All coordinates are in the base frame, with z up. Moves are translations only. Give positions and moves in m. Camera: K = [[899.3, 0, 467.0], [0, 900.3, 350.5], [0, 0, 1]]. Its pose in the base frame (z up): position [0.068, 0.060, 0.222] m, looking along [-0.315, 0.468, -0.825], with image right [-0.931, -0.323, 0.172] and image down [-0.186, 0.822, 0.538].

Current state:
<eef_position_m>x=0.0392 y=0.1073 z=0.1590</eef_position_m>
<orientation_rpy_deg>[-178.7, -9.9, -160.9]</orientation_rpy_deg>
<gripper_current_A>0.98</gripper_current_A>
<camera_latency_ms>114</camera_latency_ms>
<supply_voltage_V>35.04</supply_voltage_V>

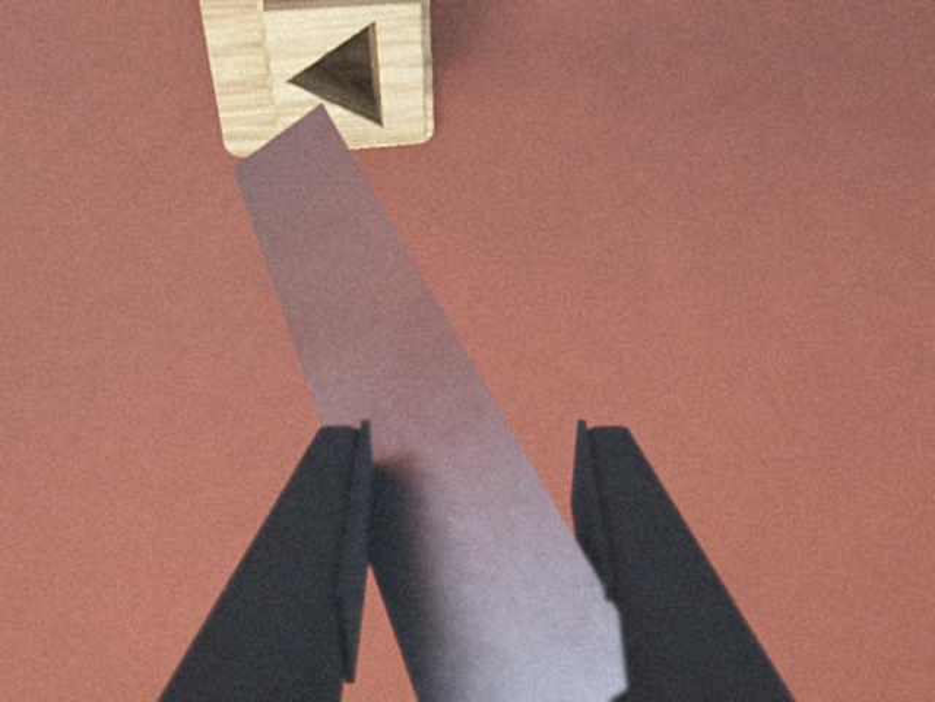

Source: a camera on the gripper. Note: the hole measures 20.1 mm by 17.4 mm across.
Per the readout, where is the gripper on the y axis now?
0.1073 m
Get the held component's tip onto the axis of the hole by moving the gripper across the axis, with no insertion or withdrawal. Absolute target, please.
x=0.0293 y=0.1041 z=0.1590
